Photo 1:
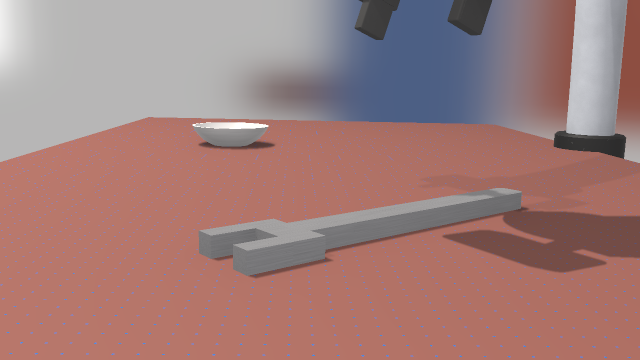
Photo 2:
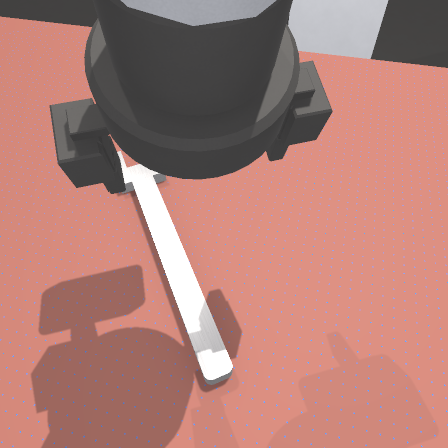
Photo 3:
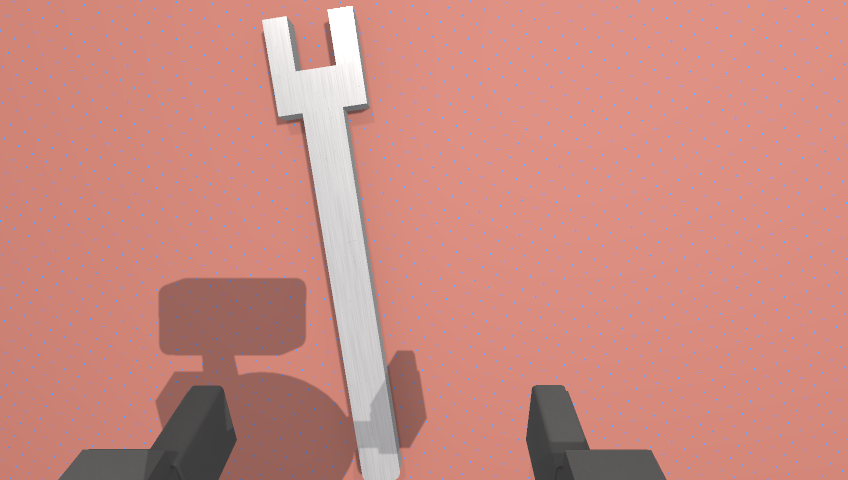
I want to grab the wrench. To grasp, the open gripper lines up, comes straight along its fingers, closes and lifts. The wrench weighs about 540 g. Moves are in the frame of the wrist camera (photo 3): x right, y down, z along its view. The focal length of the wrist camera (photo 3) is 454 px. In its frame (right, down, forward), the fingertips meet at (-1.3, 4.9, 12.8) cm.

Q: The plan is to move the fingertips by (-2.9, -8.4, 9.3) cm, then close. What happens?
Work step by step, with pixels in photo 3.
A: Open fingertips: (252, 169) and (425, 167)
Their height above the table: 2.1 cm
Way in: clear.
Between the pads: nothing. They close 0.6 cm short of it.
Answer: The fingers miss it, and close on air.

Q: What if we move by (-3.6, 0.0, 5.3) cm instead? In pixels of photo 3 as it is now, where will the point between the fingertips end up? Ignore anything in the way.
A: (302, 363)

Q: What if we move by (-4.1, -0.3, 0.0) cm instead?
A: (234, 403)
